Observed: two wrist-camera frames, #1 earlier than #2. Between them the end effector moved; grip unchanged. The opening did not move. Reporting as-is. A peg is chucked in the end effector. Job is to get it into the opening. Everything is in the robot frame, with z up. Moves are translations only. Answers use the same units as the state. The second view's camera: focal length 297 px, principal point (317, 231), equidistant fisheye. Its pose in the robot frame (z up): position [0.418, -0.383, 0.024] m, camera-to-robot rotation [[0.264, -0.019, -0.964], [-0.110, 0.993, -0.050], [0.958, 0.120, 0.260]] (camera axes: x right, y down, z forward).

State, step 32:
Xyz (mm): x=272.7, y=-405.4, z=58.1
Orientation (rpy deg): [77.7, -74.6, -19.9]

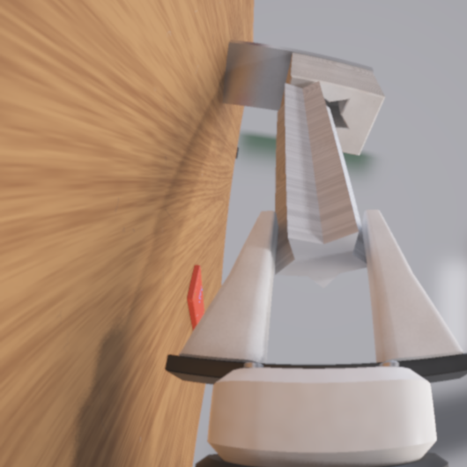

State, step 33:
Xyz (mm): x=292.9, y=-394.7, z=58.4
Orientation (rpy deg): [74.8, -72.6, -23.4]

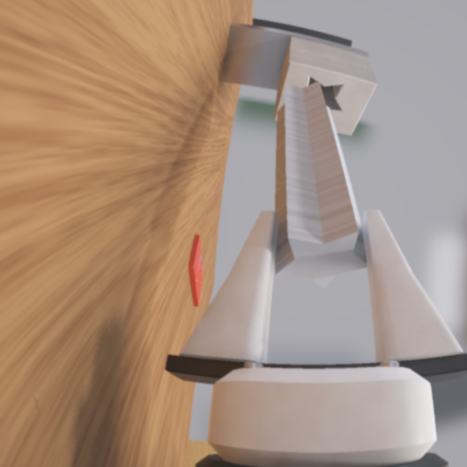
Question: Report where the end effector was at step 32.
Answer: x=272.7, y=-405.4, z=58.1

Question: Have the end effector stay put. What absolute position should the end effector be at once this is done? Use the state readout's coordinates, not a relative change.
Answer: x=292.9, y=-394.7, z=58.4
